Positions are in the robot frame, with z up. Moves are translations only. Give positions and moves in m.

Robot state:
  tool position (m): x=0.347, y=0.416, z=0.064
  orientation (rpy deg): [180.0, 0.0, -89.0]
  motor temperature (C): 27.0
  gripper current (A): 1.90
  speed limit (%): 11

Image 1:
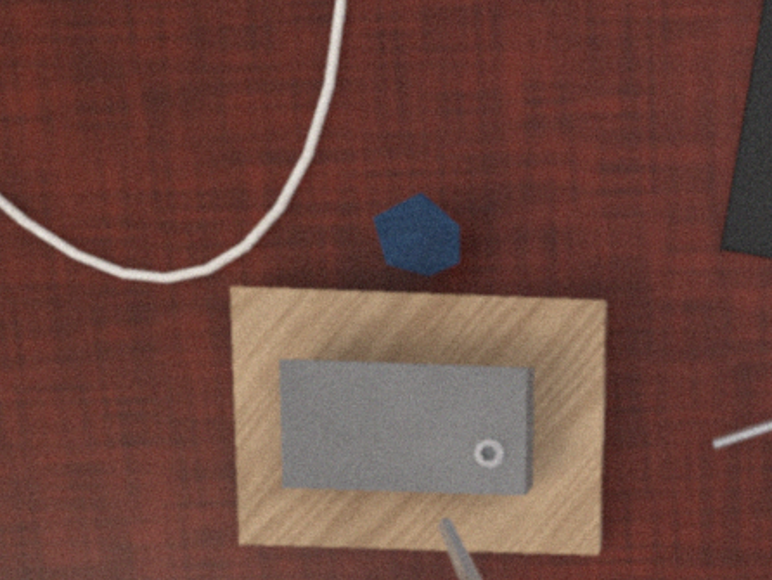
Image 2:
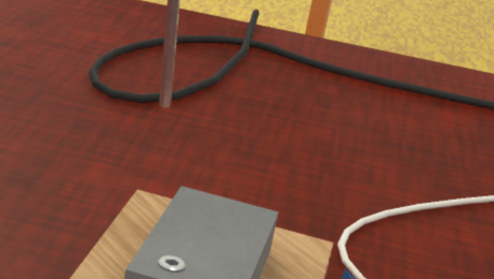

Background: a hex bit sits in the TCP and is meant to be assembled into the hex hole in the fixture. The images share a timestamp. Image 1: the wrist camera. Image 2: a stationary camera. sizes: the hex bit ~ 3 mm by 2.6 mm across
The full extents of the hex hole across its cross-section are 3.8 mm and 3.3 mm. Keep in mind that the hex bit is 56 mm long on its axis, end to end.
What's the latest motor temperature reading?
27.0 C

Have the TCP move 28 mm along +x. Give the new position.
x=0.375, y=0.416, z=0.064
